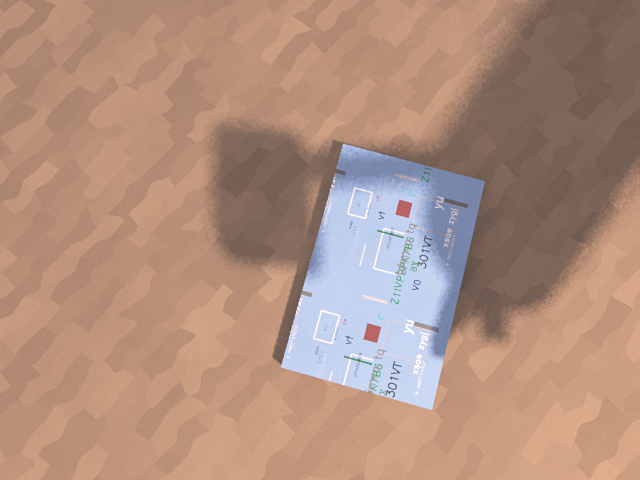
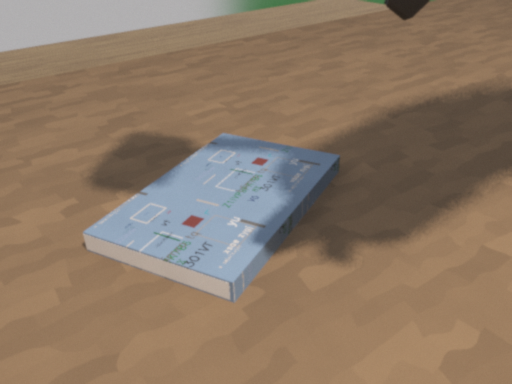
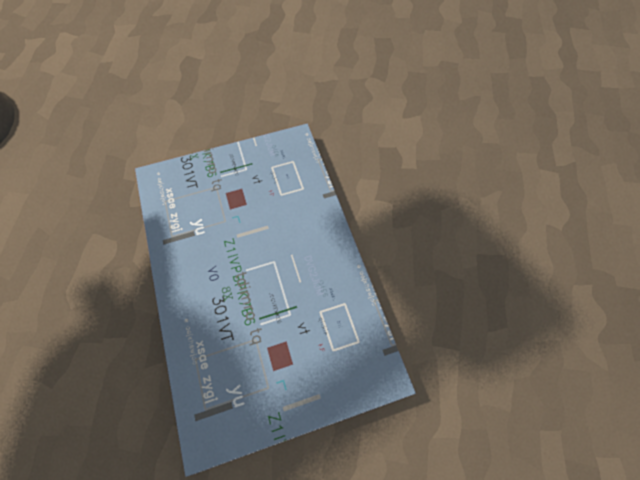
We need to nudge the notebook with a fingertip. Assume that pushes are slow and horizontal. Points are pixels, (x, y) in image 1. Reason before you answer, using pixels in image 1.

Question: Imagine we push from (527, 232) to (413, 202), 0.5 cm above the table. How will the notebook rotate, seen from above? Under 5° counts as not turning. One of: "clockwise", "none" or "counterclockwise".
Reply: Center of mass: (384, 272)
Looking along the push, its line passes 4.7 cm right of the center of mass.
Pushing on the right turns it counterclockwise.
Answer: counterclockwise
